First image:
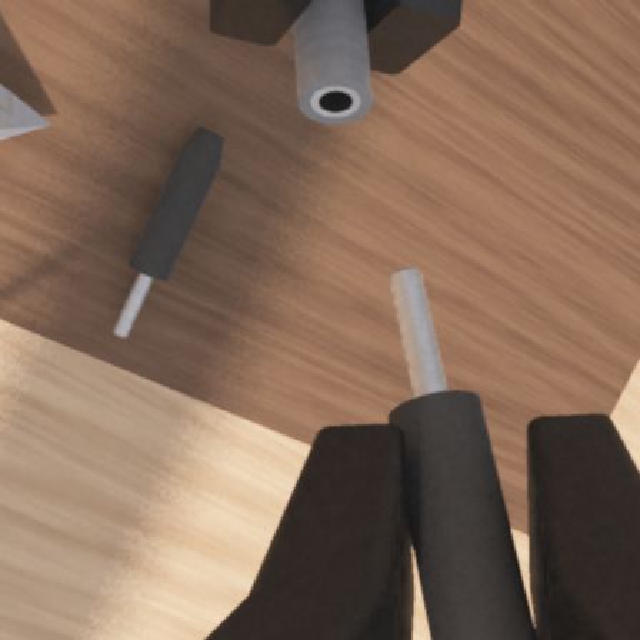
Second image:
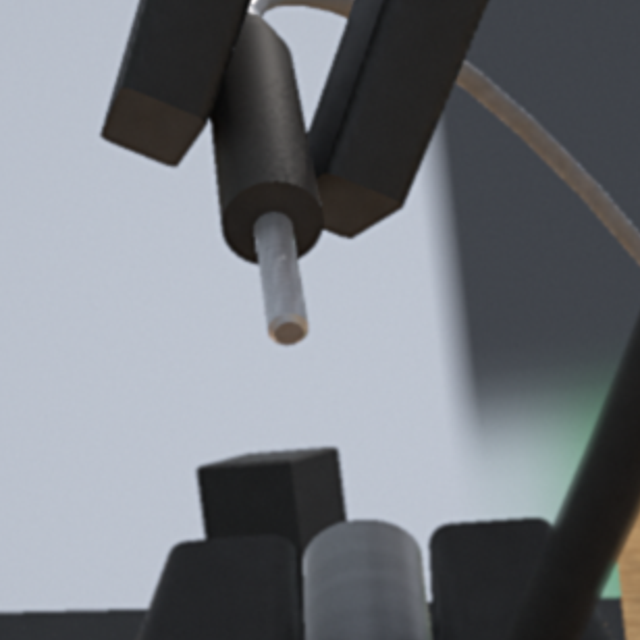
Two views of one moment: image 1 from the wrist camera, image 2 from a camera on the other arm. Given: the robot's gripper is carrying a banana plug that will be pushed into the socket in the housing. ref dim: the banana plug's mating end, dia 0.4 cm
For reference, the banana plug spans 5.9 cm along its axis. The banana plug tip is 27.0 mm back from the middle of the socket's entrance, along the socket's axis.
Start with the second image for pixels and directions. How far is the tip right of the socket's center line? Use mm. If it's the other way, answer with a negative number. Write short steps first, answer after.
Tip at [288, 333], socket at [363, 561]
Gap along the axis ≈ 27.0 mm
Pushed straight in, it lands at [291, 533]
Its miss has a component of 70.2 px left
Scale that way ≈ 12.19 px/mm
Offset = 70.2 / 12.19 = 5.8 mm
Answer: -5.8
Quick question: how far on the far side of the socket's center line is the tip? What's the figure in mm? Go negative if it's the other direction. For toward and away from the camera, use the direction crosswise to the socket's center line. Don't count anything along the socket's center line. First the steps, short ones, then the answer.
The second image: tip at [288, 333], socket at [363, 561]
The first image: tip at [404, 273], socket at [335, 101]
Let g be the gap along the axis, d the offset away from the second image's camera, and s the offset to the right in the second image
s ≈ -5.8 mm
In the second image it looks 22.1 mm out along the axis: 0.72 g - 0.69 d - 0.02 s = 22.1
In the first image it looks 20.5 mm out along the axis: 0.79 g + 0.57 d - 0.22 s = 20.5
Solving: g = 27.0 mm, d = -3.7 mm
Answer: -3.7
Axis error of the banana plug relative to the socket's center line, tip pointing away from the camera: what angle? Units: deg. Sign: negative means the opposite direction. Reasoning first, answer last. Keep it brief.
Tip at [288, 333]
50 mm back along its center line: [250, 72]
If it were straight, that would be at [285, 88]
The difference has a component of 18.1 px closer to the camera
At about 7.55 px/mm, that's 18.1 / 7.55 = 2.4 mm
Its back end leans asin(2.4 / 50) = 3° that way, so its tip points farther from the camera
Answer: 3
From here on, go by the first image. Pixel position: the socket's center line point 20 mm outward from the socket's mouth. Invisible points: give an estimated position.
[346, 232]
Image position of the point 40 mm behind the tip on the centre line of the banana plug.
[475, 602]
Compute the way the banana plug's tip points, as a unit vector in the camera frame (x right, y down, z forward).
[-0.22, -0.89, 0.39]
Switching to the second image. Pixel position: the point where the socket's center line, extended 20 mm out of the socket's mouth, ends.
[352, 407]
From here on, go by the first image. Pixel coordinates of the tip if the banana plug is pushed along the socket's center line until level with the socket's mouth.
[386, 92]
